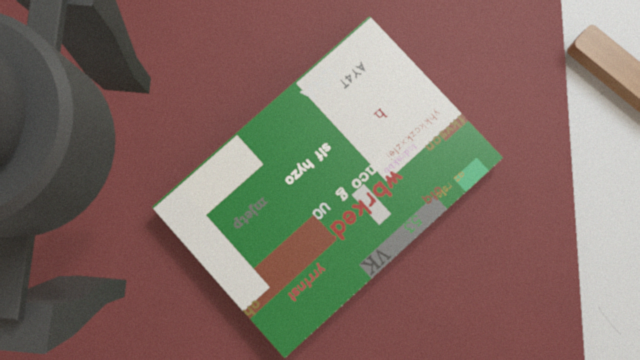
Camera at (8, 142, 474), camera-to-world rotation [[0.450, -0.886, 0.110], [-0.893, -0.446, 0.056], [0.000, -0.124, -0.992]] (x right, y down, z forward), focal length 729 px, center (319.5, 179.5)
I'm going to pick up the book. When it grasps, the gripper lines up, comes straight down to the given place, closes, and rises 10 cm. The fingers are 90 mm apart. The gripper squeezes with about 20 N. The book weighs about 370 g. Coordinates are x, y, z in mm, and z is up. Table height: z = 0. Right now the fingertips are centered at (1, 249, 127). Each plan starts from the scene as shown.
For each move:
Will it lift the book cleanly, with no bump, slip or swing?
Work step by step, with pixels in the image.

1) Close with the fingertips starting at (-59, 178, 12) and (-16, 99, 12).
Open fingertips: (220, 342) and (365, 337)
Their height above the table: 12 mm
Way in: clear.
The fingers overlap it by 9 mm from their tips.
They meet a corner or a slope.
That's too steep for friction to hold.
Answer: No.

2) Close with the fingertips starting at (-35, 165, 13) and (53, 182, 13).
Open fingertips: (256, 317) and (296, 179)
Their height above the table: 13 mm
Way in: a finger hits the book at (273, 323).
Answer: No.
